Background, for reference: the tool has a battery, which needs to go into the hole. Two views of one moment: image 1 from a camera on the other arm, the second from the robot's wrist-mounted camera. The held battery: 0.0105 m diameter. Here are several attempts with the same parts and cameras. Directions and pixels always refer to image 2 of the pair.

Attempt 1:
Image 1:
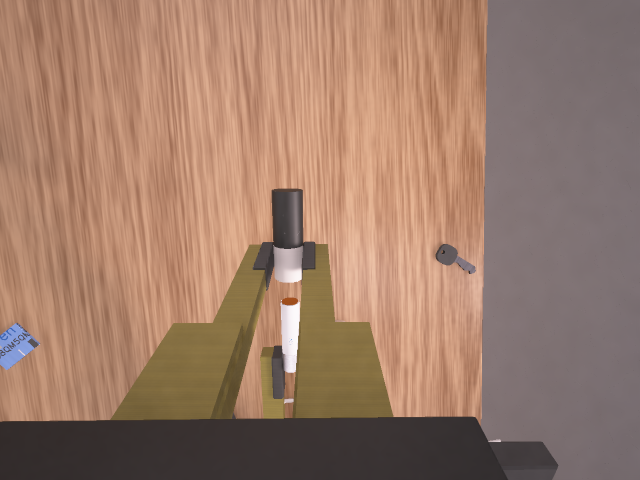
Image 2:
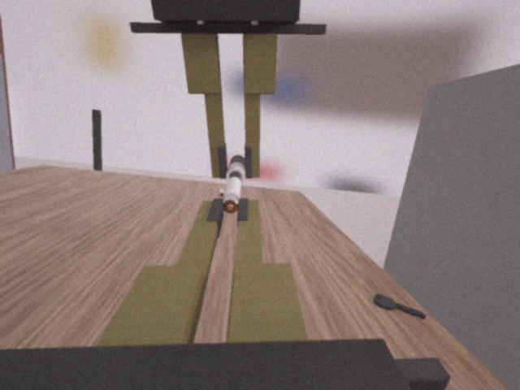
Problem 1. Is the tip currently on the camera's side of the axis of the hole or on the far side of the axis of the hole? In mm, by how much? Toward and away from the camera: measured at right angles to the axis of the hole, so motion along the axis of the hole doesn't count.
0 mm

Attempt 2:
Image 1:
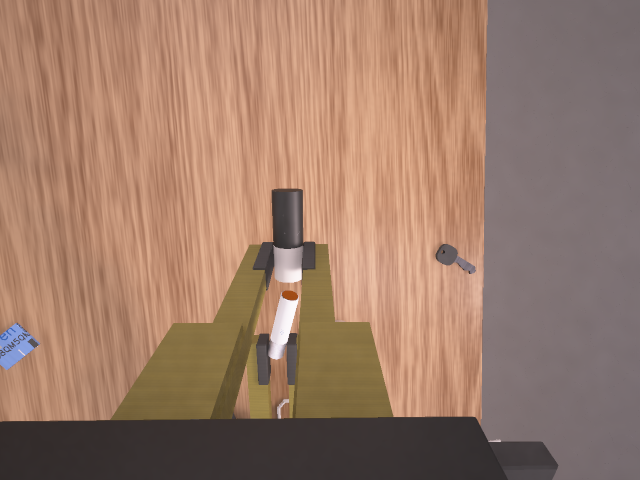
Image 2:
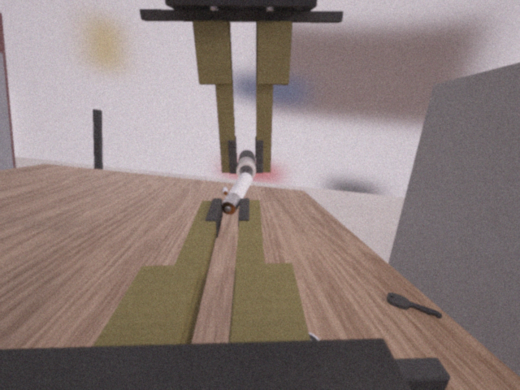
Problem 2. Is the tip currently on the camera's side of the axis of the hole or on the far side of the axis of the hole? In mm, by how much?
far side, 2 mm

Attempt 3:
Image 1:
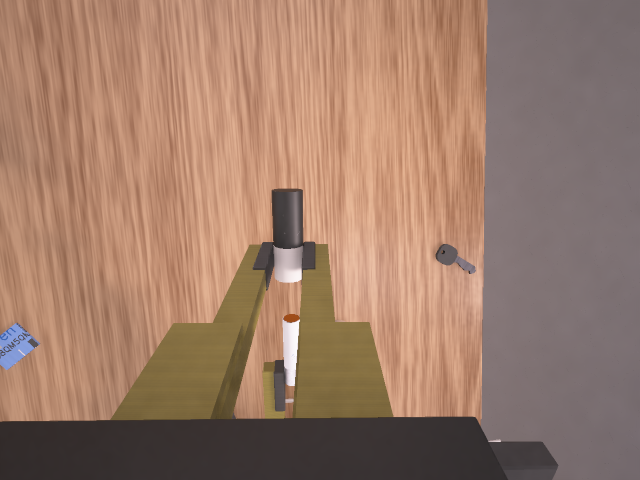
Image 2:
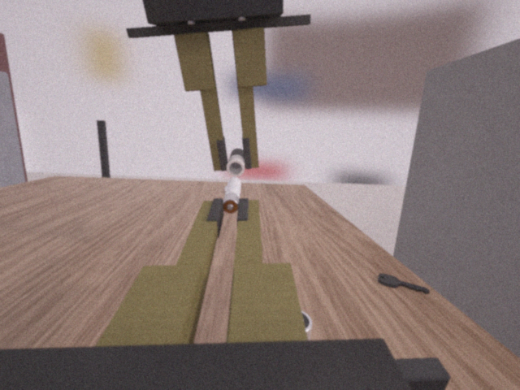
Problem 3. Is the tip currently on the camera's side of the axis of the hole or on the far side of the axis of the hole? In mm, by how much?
far side, 4 mm
